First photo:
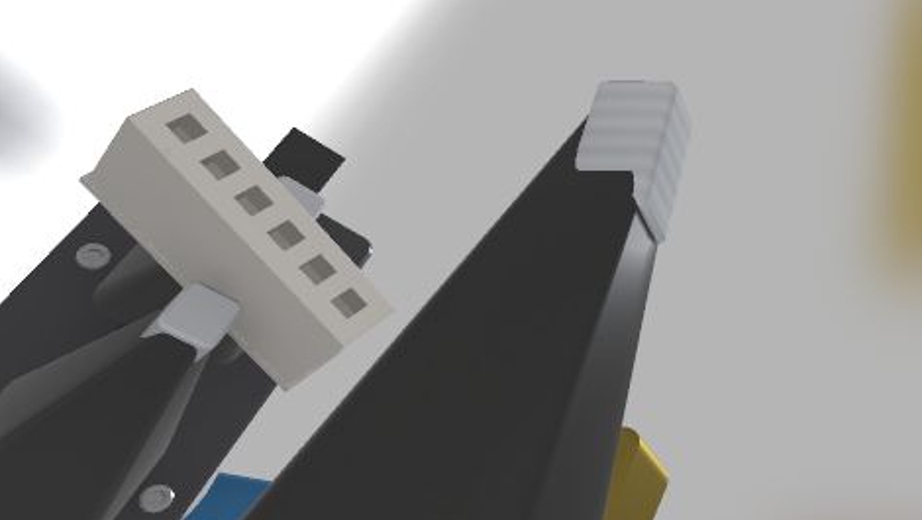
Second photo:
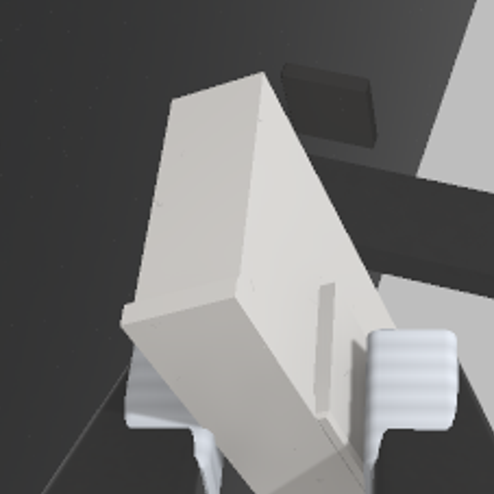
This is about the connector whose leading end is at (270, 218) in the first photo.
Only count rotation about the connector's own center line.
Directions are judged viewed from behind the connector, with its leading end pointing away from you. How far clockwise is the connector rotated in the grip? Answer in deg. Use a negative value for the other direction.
-19.6
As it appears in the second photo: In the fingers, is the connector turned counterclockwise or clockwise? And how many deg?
19.6° counterclockwise
